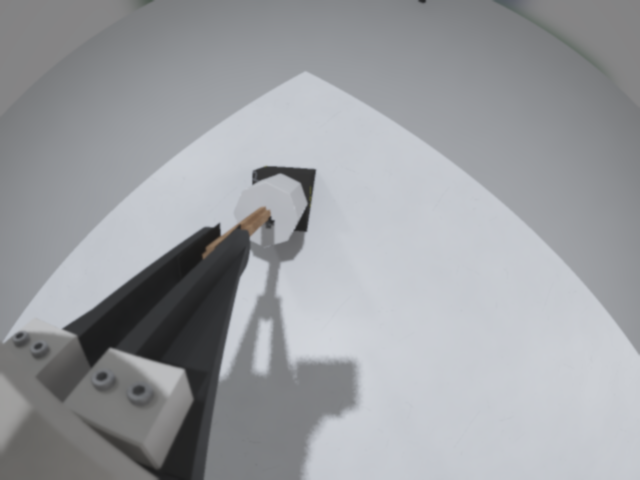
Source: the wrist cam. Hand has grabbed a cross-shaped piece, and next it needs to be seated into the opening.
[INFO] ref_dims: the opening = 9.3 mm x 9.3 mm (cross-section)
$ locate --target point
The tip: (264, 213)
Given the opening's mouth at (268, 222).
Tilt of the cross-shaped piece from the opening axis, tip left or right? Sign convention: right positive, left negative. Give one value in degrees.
-1
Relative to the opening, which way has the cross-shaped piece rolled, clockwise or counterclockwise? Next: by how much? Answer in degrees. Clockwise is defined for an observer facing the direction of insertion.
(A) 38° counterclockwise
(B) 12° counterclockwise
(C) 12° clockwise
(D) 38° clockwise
B
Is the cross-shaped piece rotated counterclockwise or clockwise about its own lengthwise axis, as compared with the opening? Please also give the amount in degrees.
Counterclockwise, 12°
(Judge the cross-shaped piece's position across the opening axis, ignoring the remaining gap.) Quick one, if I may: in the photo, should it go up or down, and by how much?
Down, 9.7 mm
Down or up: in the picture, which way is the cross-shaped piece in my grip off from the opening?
up
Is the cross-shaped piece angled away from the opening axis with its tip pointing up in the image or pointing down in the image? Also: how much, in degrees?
Down, 3°
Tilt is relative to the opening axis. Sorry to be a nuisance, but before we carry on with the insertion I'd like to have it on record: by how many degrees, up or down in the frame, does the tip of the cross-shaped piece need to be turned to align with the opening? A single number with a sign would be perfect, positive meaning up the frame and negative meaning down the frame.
+3°
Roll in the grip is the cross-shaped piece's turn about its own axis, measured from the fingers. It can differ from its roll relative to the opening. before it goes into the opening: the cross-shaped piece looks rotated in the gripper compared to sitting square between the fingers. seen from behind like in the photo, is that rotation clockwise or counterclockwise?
counterclockwise
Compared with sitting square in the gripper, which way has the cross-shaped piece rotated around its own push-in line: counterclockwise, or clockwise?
It has rotated counterclockwise, by 12 degrees.
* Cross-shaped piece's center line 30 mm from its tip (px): (251, 224)
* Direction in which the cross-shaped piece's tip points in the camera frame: [0.07, -0.29, 0.95]
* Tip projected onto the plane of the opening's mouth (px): (268, 209)
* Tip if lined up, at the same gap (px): (264, 227)
